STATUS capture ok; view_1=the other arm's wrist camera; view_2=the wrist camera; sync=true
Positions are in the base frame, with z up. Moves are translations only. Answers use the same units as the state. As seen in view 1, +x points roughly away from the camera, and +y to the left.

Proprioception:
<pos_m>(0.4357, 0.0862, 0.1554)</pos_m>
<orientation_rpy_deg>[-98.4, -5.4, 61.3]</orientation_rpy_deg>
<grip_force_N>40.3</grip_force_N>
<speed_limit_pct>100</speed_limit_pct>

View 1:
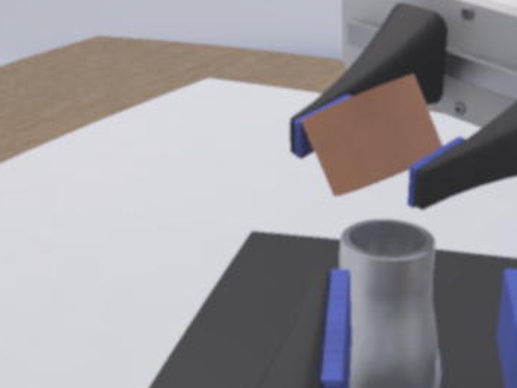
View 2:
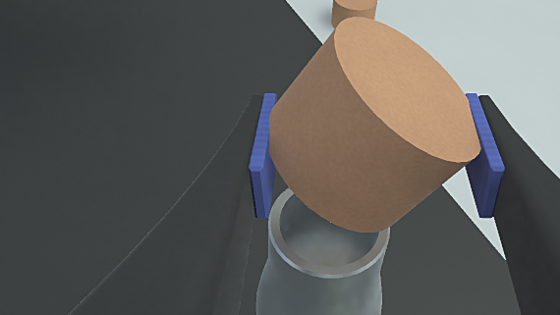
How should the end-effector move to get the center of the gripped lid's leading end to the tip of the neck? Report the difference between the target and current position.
(0.0008, -0.0005, -0.0197)

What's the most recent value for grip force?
40.3 N
